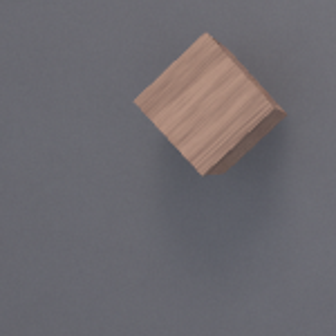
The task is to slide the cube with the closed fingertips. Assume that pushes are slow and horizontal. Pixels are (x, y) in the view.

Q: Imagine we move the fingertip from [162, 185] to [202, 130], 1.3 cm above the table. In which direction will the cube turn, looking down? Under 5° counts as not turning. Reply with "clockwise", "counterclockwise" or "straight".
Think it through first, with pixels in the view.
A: In the view, it goes mostly up.
The center of mass is at [215, 108]. Projected to the push's height, it's at [219, 109].
The push's line passes through the center of mass.
Pushing up, through the center of mass, slides it with almost no turn.
Answer: straight
